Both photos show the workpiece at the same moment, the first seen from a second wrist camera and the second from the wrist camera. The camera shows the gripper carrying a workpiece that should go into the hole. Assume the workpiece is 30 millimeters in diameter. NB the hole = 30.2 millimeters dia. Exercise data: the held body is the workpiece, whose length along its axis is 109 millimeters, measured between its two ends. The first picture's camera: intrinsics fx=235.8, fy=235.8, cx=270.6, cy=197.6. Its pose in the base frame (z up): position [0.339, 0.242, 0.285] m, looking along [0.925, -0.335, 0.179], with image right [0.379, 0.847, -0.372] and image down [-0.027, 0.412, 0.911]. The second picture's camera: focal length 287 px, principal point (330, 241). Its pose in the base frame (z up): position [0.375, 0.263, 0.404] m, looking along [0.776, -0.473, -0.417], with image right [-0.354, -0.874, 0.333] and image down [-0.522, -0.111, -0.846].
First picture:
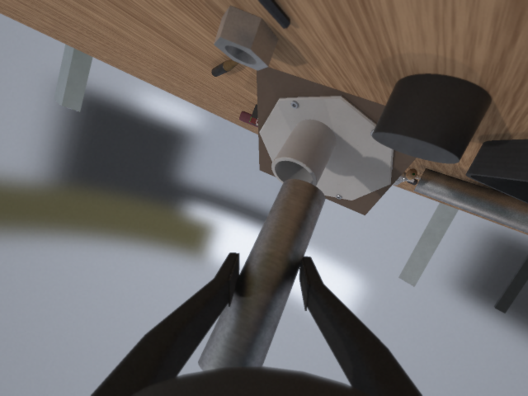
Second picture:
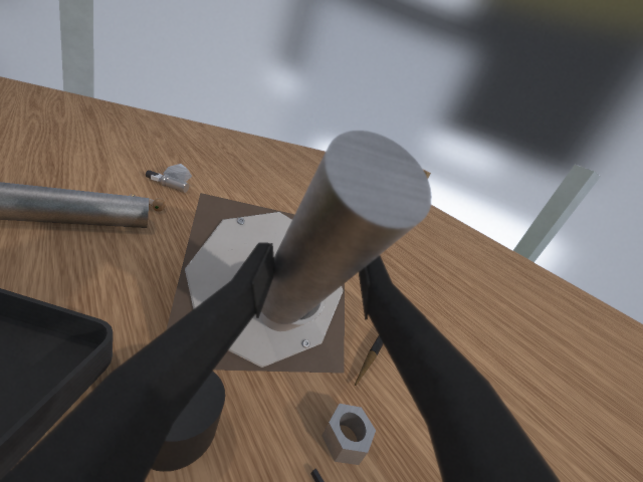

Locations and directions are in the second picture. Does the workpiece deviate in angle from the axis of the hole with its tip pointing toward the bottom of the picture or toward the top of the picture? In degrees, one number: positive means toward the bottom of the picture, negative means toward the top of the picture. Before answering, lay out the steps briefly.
Tip at (284, 297)
50 mm back along its center line: (311, 263)
If it were straight, that would be at (316, 272)
The difference has a component of 8.4 px toward the top of the picture
At about 2.29 px/mm, that's 8.4 / 2.29 = 3.7 mm
Its rear end leans asin(3.7 / 50) = 4° that way, so its tip points toward the bottom of the picture
=> 4
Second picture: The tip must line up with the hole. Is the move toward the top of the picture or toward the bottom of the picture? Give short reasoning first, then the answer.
Tip at (284, 297), hole at (299, 294)
Gap along the axis ≈ 13.0 mm
Pushed straight in, it lands at (278, 301)
Its miss has a component of 8.5 px toward the bottom of the picture
Scale that way ≈ 1.63 px/mm
Offset = 8.5 / 1.63 = 5.2 mm
=> up
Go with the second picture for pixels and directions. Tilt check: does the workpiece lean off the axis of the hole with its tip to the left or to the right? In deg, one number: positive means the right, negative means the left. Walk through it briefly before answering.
Tip at (284, 297)
50 mm back along its center line: (311, 263)
If it were straight, that would be at (316, 272)
The difference has a component of 5.6 px to the left
At about 2.27 px/mm, that's 5.6 / 2.27 = 2.5 mm
Its rear end leans asin(2.5 / 50) = 3° that way, so its tip points to the right
=> 3
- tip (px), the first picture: (303, 192)
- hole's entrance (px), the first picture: (293, 175)
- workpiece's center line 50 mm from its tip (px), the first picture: (273, 262)
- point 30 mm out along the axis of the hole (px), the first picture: (275, 208)
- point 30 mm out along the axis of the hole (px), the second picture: (316, 283)
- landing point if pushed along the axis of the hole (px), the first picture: (310, 178)
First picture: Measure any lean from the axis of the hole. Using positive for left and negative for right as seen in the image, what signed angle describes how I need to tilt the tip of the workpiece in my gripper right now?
-3°
